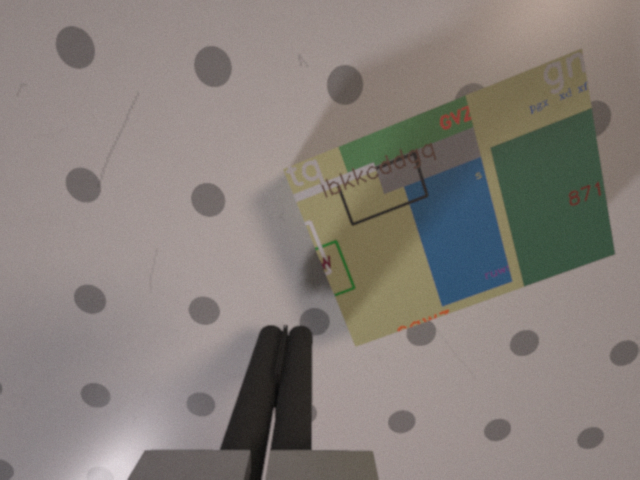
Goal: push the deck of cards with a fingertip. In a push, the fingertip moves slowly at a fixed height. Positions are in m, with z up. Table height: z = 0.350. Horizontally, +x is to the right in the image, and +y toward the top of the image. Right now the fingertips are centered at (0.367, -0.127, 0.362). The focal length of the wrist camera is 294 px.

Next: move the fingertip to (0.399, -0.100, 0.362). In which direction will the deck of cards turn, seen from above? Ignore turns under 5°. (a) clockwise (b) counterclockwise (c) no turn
c
